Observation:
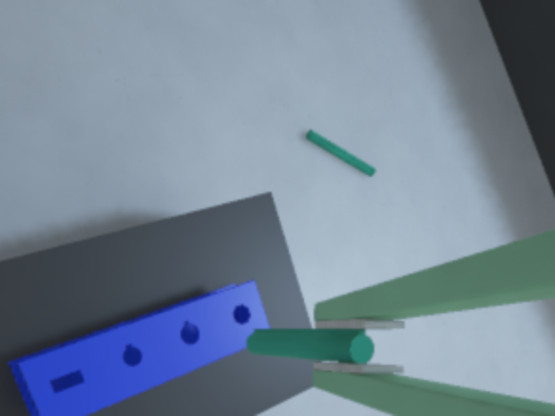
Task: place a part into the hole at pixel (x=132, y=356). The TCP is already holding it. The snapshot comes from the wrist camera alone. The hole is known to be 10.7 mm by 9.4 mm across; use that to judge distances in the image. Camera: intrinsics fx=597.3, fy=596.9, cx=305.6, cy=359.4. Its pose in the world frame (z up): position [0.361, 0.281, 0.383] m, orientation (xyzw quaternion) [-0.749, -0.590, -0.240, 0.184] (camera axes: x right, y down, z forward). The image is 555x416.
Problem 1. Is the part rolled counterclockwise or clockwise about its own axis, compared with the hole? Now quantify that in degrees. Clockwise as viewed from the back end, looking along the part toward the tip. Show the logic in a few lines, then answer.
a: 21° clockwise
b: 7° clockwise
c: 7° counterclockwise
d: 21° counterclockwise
Across its tip, its midline runs from [255, 356] to [256, 330]
Matched to the hole, that would run from [260, 355] to [252, 330]
So it's rolled about 21° clockwise
Answer: a
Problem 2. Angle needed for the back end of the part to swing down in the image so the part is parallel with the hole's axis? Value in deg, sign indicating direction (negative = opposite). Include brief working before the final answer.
Tip at [256, 343]
50 mm back along its center line: [327, 347]
If it were straight, that would be at [341, 340]
The difference has a component of 6.6 px down in the image
At about 3.38 px/mm, that's 6.6 / 3.38 = 2.0 mm
Its back end leans asin(2.0 / 50) = 2° that way, so its tip points up in the image
Answer: -2
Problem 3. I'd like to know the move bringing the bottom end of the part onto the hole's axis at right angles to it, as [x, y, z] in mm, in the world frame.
[1.3, -16.3, 0.0]
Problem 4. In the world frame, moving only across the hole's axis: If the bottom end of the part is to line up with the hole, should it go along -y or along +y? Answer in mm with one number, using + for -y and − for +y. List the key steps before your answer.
Move down in the image ≈ 4.8 mm, along [0.98, -0.22, 0.00]
Move farther from the camera ≈ -15.6 mm, along [0.22, 0.98, 0.00]
y: 4.8 × -0.22 + -15.6 × 0.98 = -16.3 mm
Answer: 16.3
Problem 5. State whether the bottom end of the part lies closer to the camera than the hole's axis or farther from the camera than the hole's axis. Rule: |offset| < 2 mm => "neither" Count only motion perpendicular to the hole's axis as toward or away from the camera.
farther
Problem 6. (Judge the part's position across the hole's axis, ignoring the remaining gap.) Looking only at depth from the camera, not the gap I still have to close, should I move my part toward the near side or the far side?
Toward the near side.
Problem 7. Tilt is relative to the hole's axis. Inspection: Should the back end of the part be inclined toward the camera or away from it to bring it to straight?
The back end should be inclined 6° away from the camera.
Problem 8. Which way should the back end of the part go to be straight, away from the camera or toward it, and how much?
Away from the camera, 6 degrees.
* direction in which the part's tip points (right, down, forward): [-0.49, -0.05, 0.87]
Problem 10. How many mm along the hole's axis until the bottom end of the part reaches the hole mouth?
Hard to tell at this size: about 65 to 95 mm. A closer look would help.
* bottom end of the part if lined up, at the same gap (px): [217, 357]
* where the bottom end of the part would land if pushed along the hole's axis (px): [163, 346]
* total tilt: 6°
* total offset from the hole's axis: 16.3 mm
